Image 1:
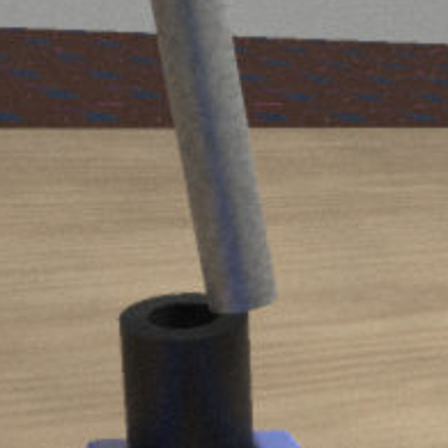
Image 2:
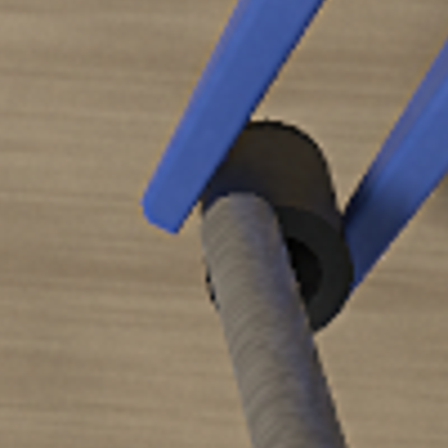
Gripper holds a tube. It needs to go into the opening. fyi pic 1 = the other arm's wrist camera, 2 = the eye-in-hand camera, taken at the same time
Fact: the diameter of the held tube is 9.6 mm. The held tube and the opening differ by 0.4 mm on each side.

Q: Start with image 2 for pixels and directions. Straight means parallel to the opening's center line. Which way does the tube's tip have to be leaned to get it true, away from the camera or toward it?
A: Away
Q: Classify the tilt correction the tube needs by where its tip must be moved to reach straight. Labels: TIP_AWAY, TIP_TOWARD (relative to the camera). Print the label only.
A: TIP_AWAY
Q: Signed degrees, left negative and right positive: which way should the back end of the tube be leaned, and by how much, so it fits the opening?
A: -3°
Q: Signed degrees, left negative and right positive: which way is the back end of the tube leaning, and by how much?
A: +3°
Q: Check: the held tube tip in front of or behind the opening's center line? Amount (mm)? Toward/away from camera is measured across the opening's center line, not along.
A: 8.0 mm in front
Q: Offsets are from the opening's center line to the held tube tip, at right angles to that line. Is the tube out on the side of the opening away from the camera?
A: No
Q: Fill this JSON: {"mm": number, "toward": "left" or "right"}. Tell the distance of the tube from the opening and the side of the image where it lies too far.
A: {"mm": 4.1, "toward": "left"}
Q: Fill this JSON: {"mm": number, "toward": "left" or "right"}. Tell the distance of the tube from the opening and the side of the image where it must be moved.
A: {"mm": 4.1, "toward": "right"}
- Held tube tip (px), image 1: [243, 301]
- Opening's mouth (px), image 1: [183, 315]
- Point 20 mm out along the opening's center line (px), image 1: [176, 178]
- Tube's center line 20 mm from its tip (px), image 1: [217, 160]
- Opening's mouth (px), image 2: [280, 275]
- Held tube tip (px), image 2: [238, 229]
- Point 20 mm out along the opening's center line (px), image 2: [291, 338]
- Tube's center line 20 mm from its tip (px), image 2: [261, 310]
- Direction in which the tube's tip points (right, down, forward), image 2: [-0.17, -0.54, 0.82]
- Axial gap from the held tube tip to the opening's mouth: 3.0 mm
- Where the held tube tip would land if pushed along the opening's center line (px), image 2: [237, 220]
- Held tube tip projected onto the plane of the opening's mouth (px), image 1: [244, 321]
